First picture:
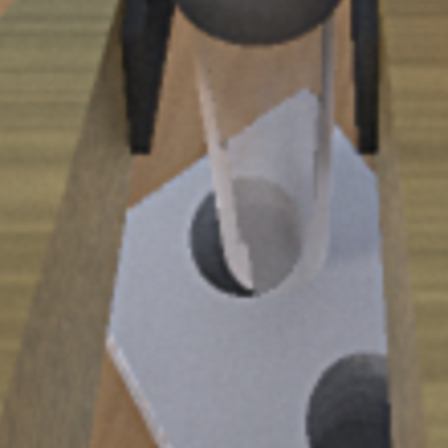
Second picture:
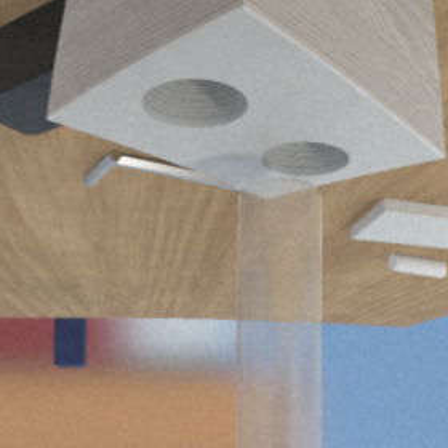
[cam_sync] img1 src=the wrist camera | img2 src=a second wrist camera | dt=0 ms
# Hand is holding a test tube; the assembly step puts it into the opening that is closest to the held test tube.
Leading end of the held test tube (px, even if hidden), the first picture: (276, 239)
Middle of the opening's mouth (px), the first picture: (246, 234)
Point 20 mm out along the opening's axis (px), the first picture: (240, 183)
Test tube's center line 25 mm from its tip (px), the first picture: (272, 171)
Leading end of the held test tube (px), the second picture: (280, 190)
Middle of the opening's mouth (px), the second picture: (305, 160)
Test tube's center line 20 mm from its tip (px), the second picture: (279, 292)
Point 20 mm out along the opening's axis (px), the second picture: (305, 255)
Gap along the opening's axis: 7.9 mm
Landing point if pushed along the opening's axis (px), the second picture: (280, 153)
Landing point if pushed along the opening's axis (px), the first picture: (277, 258)
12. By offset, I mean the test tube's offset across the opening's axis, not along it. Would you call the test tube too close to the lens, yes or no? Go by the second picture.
Yes
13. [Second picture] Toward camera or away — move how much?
3.3 mm away from the camera.
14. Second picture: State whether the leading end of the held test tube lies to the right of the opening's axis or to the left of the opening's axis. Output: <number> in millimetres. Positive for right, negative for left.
-4.9
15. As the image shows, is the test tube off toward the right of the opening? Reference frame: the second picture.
No
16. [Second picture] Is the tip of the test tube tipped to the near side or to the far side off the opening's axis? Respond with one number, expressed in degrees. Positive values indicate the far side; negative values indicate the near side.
0
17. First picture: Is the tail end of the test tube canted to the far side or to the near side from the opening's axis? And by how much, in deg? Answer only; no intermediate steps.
0°
